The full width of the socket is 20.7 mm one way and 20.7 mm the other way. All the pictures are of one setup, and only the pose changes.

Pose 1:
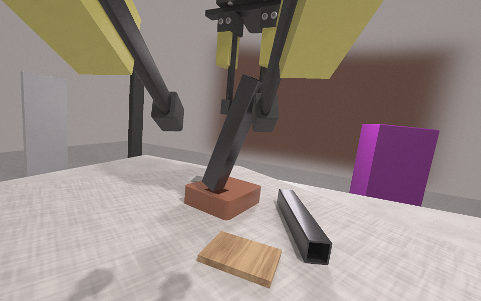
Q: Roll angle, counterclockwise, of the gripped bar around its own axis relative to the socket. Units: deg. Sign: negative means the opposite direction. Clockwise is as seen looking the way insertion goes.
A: -3
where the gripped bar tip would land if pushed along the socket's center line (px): (212, 191)
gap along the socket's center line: 8.2 mm

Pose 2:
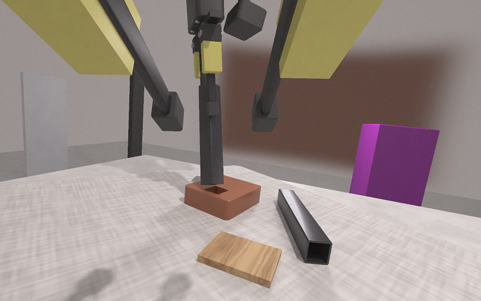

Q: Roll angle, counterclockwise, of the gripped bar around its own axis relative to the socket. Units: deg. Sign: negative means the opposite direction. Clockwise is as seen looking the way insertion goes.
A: -6
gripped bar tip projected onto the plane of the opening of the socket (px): (211, 189)
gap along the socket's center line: 6.1 mm

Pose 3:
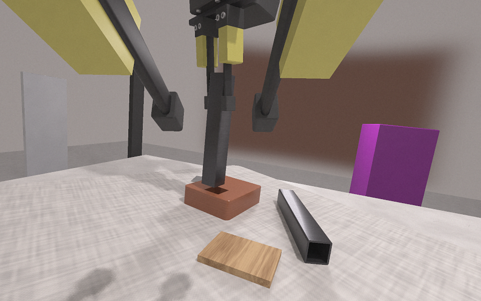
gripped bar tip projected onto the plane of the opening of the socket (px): (212, 189)
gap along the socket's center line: 6.8 mm

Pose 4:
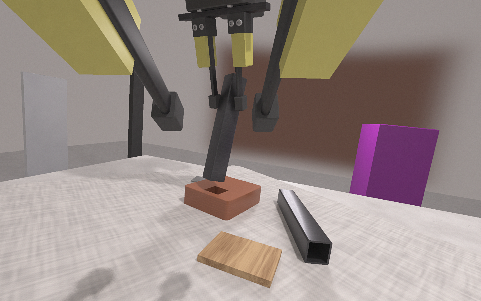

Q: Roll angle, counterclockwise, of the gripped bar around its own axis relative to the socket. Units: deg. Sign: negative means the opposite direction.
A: -23
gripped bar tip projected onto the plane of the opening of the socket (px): (212, 189)
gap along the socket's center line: 11.7 mm

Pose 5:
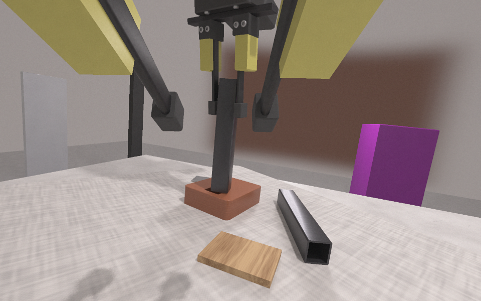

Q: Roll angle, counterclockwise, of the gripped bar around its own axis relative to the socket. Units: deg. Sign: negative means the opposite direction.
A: 23
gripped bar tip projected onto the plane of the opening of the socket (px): (220, 190)
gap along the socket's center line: 1.6 mm

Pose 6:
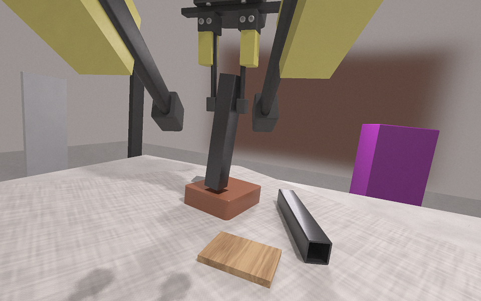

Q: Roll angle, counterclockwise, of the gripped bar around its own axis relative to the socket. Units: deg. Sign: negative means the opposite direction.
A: 1
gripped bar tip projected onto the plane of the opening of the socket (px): (215, 190)
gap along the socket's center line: 5.7 mm

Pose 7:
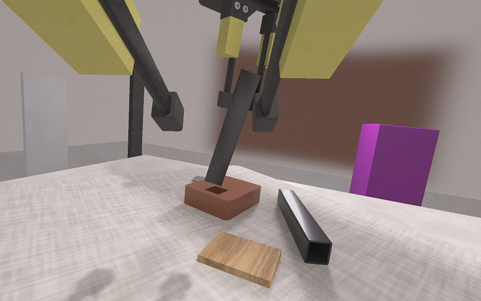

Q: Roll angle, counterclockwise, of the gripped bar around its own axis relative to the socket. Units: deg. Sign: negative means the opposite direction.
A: 34
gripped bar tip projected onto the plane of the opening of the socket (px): (213, 190)
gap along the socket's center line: 12.9 mm

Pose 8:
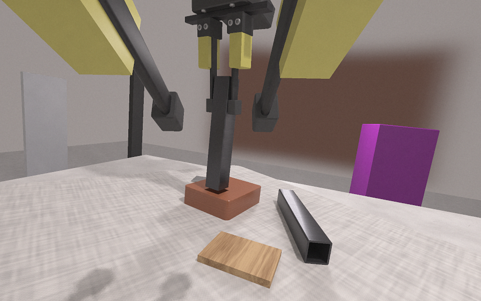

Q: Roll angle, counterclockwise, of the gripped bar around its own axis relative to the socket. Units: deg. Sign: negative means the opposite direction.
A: 0
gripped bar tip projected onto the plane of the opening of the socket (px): (216, 189)
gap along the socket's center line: 3.9 mm
